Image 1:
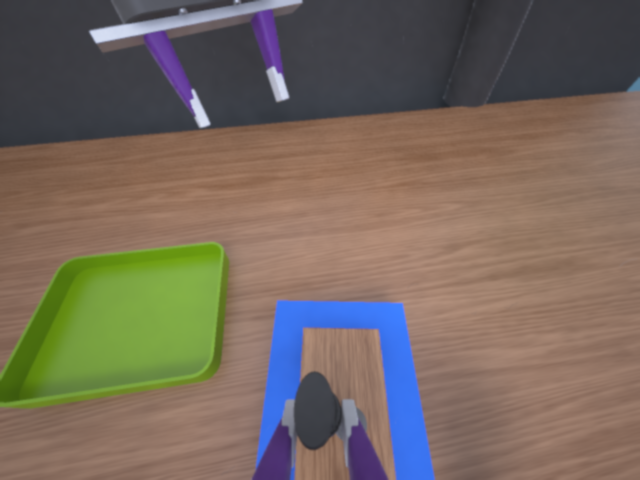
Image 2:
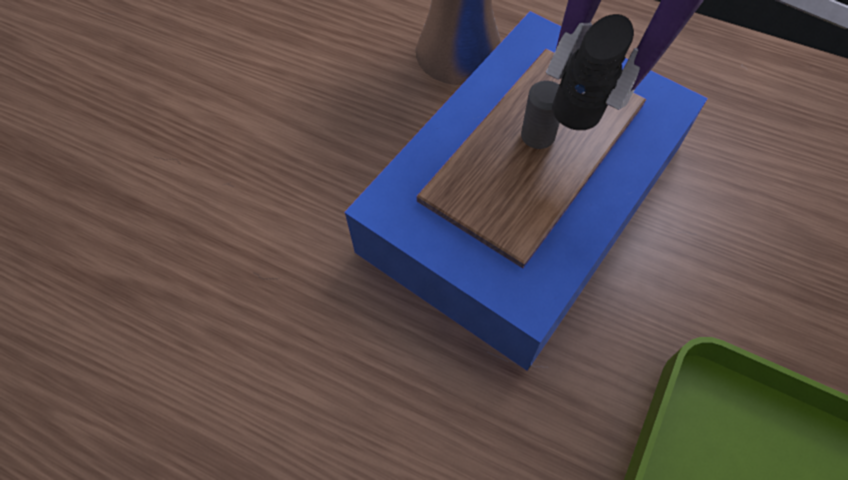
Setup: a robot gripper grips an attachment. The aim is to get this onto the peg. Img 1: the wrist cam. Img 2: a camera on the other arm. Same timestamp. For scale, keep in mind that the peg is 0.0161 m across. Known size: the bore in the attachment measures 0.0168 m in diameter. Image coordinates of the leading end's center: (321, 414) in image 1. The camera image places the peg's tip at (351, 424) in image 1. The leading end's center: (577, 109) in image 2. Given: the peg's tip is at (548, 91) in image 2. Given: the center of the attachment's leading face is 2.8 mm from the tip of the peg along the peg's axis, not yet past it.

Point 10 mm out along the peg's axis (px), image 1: (353, 423)
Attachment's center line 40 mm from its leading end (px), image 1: (314, 408)
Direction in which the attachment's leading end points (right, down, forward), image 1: [0.08, 0.60, 0.79]
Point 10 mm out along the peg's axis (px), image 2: (552, 75)
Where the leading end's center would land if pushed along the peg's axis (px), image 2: (575, 114)
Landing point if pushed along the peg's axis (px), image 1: (321, 414)

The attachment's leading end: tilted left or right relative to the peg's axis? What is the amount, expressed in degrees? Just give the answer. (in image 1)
Right, 5°

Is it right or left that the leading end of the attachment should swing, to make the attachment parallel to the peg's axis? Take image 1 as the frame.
Left

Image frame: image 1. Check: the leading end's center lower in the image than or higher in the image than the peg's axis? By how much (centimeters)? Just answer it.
Higher, 0.40 cm

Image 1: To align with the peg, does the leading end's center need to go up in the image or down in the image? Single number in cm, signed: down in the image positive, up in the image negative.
0.40

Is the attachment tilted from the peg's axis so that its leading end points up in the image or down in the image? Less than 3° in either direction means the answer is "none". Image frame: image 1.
none

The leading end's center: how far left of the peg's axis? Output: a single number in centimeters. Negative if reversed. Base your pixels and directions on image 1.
1.53

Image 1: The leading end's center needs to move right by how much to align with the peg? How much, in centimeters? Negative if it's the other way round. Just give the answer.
1.53
